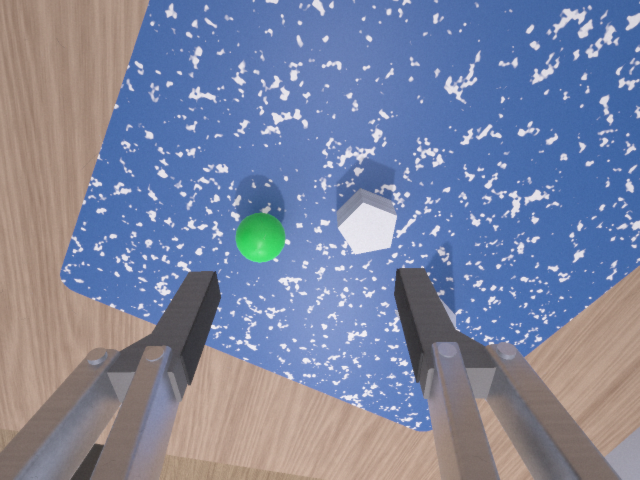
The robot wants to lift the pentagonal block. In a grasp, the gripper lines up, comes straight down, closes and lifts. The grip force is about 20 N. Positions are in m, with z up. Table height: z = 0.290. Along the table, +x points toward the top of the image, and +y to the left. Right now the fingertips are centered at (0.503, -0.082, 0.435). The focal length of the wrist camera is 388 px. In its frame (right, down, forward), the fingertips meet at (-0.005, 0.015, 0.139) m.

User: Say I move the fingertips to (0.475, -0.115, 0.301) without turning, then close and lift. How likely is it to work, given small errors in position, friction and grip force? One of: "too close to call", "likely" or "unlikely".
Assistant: too close to call
